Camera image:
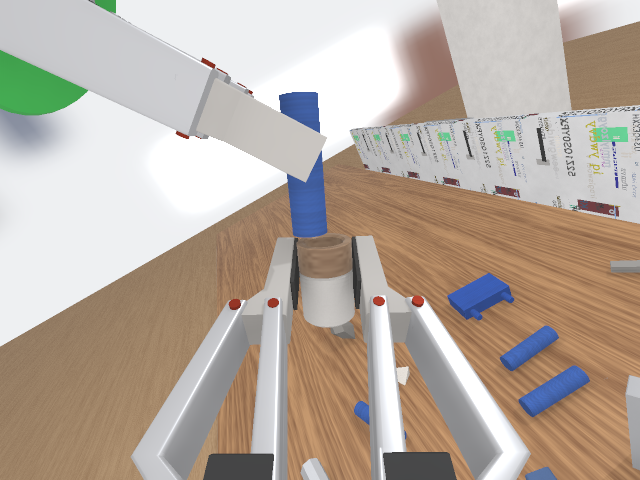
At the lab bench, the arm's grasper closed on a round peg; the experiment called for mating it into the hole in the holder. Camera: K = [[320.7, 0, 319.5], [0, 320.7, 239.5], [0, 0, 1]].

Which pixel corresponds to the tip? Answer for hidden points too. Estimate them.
[310, 232]
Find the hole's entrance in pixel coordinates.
[323, 240]
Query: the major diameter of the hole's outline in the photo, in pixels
38 px
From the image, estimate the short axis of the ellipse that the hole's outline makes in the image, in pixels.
11 px
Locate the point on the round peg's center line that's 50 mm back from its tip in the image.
[300, 122]
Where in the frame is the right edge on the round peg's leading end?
[327, 231]
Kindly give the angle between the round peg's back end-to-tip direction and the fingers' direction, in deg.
59°
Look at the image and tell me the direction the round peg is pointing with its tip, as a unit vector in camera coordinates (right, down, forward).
[0.07, 0.95, 0.29]
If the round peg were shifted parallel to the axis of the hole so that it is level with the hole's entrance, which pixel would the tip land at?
[311, 242]
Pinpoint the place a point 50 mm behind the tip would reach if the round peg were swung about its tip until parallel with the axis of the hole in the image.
[300, 122]
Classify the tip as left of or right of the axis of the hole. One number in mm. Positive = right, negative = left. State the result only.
-6
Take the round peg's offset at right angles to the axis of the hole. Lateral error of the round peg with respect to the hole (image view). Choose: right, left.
Left
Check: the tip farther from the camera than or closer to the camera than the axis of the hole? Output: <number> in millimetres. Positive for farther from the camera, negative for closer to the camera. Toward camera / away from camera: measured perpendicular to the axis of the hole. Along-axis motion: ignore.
-2
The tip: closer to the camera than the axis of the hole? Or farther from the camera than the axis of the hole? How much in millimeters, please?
closer, 2 mm
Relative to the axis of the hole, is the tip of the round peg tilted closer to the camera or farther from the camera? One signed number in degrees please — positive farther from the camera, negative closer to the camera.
0
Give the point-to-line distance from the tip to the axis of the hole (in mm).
7 mm
